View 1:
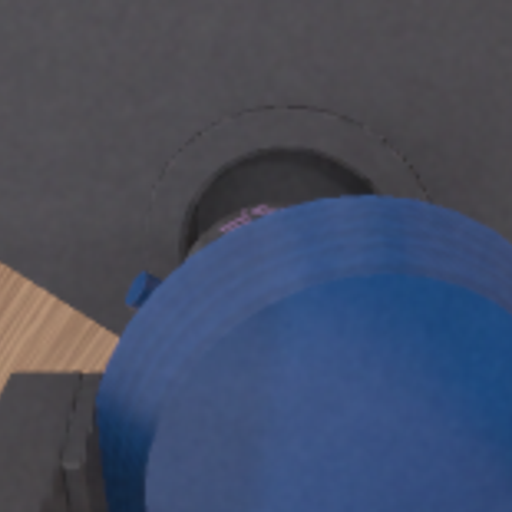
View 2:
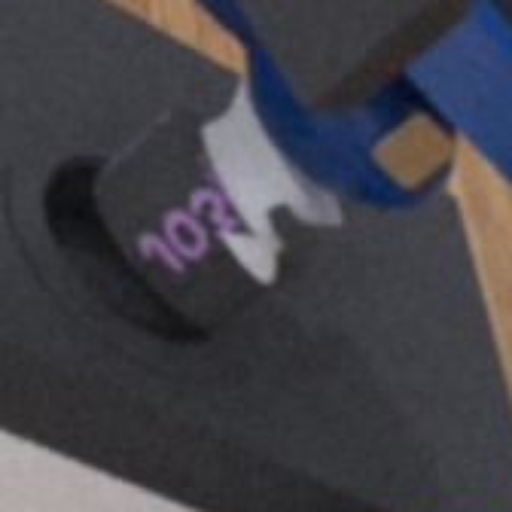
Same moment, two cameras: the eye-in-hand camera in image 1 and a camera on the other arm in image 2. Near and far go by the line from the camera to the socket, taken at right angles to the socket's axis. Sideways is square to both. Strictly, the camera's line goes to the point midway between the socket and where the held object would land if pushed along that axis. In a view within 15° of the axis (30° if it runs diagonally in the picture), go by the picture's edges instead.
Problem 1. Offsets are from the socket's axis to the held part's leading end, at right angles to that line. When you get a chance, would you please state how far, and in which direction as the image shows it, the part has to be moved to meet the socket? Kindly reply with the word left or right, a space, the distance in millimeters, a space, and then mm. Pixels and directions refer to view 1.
right 1.7 mm

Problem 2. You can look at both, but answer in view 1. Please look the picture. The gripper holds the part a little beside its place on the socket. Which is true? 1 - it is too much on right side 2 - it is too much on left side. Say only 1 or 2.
2

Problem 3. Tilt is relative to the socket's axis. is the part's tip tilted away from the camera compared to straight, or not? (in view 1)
yes

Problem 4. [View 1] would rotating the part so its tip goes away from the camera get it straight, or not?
no

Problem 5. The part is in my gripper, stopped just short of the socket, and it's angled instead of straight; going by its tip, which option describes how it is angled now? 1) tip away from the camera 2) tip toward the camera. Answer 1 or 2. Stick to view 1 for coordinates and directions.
1

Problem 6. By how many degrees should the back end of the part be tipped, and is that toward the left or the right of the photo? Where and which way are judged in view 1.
16°, toward the left.

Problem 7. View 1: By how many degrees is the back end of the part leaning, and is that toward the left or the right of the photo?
16°, toward the right.

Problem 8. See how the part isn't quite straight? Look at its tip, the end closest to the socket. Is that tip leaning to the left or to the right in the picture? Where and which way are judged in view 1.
Left

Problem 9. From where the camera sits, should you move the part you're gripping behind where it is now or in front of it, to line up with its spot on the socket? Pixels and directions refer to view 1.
In front

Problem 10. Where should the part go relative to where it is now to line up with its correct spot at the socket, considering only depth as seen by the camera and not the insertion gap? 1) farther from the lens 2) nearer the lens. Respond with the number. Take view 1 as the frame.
2

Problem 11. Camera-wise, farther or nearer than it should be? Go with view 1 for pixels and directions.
Farther
